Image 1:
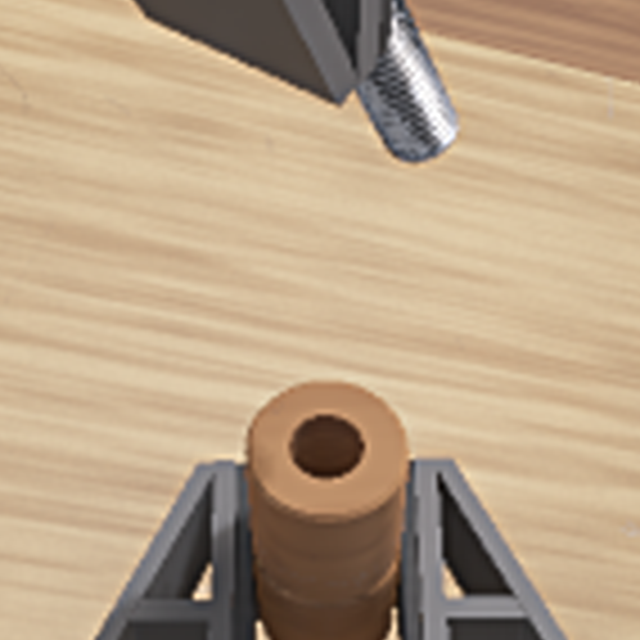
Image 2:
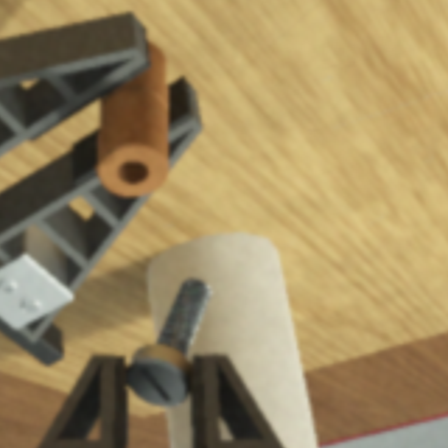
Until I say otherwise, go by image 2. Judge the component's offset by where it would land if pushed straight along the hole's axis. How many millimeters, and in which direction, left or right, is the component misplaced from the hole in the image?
10.1 mm, right
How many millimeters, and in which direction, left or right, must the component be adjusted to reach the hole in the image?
10.1 mm, left
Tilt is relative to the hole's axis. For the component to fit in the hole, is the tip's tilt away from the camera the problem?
Yes
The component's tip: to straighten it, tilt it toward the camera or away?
Toward, by 12°.
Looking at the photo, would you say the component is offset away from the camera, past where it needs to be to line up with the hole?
Yes
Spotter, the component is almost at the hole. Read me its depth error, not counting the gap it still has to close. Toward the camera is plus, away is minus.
-0.8 mm
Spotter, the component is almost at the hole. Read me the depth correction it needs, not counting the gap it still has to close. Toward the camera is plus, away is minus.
+0.8 mm
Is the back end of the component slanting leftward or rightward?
It slants leftward.
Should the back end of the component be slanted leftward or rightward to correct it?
It should be slanted rightward.
